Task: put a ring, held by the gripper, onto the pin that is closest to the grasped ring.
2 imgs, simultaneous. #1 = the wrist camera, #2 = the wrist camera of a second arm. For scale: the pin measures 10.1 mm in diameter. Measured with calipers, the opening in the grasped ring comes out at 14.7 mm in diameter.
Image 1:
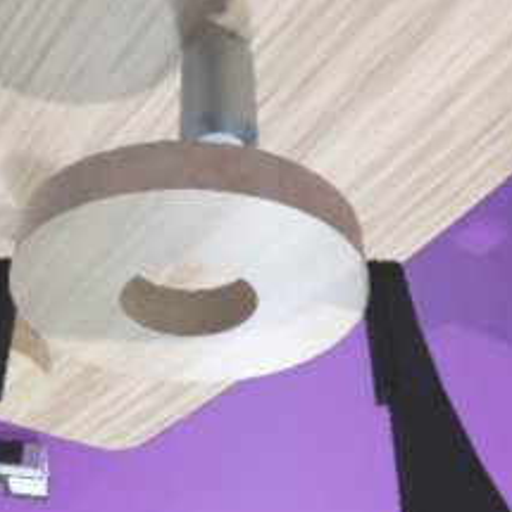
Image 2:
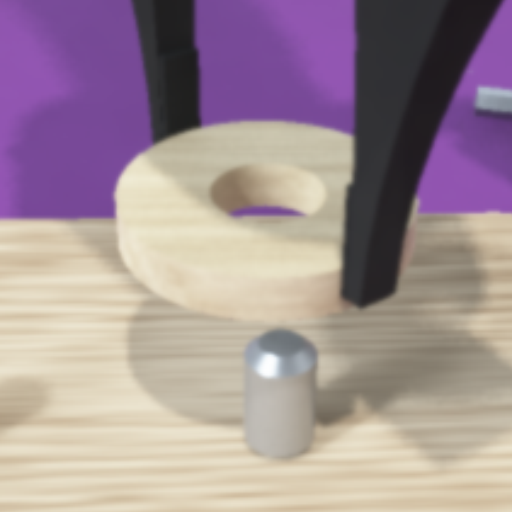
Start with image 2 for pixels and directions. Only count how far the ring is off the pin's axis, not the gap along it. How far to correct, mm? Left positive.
-2.1 mm
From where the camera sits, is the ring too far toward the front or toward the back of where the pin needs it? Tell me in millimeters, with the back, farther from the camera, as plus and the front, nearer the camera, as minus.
+2.4 mm
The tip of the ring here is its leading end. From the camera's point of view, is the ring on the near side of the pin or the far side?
The far side.
